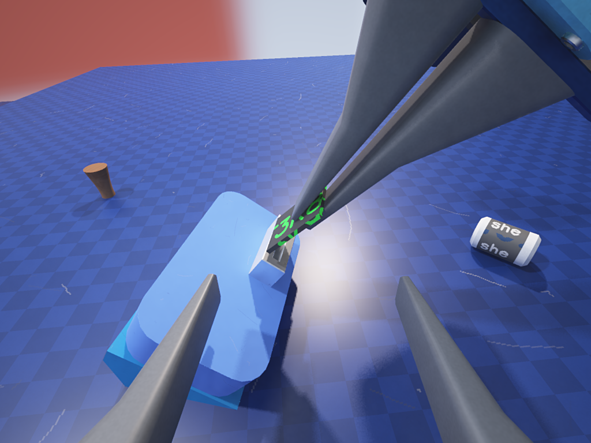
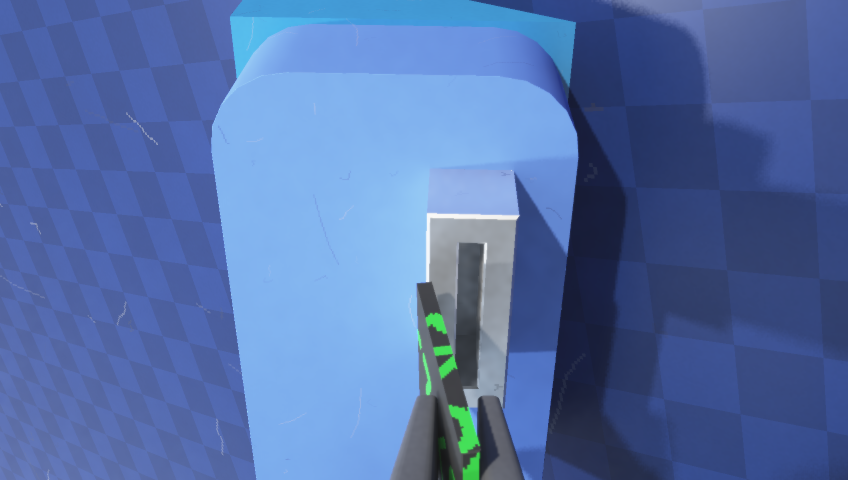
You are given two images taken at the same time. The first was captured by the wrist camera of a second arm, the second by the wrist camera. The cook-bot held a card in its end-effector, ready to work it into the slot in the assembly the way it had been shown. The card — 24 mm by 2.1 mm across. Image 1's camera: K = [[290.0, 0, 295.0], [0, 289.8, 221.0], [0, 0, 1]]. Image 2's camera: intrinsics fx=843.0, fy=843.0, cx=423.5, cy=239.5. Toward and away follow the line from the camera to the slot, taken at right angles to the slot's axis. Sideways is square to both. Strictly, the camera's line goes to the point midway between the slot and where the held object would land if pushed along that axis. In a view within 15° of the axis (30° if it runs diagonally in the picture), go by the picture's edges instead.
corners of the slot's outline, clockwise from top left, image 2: [458, 243], [484, 244], [477, 387], [454, 387]
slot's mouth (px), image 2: [468, 319]
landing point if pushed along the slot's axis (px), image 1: [270, 239]
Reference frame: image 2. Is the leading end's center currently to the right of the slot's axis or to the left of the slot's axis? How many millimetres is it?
6.1 mm left
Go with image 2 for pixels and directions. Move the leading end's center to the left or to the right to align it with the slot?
right
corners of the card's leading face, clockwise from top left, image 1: [277, 218], [280, 221], [269, 254], [265, 251]
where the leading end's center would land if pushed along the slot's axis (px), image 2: [426, 337]
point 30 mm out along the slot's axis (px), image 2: [471, 479]
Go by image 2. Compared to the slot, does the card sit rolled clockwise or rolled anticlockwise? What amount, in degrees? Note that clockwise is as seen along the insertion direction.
1° anticlockwise
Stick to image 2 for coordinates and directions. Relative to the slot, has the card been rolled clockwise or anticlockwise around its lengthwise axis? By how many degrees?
1° anticlockwise
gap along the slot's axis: 3.3 mm
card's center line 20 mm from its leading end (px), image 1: [303, 213]
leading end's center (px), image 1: [273, 235]
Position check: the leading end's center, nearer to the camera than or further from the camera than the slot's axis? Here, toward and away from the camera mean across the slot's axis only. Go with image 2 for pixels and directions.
further
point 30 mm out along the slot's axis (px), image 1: [317, 201]
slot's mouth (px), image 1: [282, 240]
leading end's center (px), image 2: [425, 351]
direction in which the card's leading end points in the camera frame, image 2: [-0.15, -0.51, 0.85]
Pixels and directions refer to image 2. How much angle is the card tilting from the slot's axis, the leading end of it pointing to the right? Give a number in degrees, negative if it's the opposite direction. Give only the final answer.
-11
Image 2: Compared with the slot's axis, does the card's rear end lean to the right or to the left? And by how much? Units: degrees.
11° right
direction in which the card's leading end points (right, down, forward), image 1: [-0.68, 0.50, 0.54]
